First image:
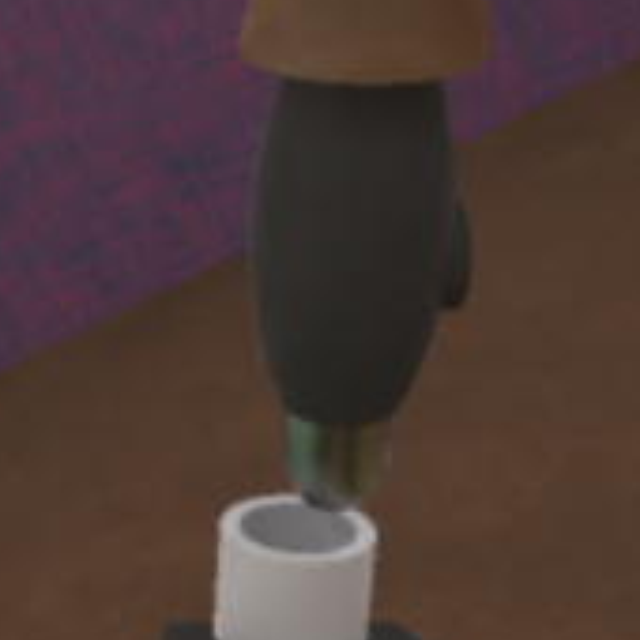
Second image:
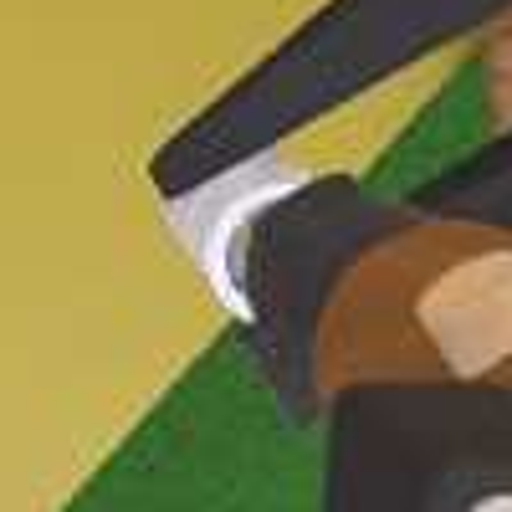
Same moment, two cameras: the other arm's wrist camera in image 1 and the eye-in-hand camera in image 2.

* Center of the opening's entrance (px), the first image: [297, 527]
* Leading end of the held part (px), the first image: [332, 495]
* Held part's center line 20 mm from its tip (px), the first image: [348, 258]
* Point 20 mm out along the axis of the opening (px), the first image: [316, 285]
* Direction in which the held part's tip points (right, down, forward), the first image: [0.04, 0.87, 0.48]
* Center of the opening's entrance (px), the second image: [282, 255]
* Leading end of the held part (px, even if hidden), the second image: [273, 239]
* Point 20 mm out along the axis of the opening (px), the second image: [339, 320]
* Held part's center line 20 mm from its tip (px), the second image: [359, 295]
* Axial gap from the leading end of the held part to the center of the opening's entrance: 2.8 mm
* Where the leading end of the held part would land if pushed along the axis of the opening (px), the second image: [266, 231]
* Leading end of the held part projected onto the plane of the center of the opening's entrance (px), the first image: [329, 527]

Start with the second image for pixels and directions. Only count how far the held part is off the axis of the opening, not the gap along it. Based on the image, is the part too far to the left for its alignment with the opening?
Yes

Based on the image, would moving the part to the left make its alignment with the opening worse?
Yes

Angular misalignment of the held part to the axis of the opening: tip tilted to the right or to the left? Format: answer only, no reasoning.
Left

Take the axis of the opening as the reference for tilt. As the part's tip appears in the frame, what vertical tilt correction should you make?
Tip tilted up

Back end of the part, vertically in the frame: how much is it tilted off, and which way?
2°, up

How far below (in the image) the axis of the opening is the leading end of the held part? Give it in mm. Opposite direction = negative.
-2.0

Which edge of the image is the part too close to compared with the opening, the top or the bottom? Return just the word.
top
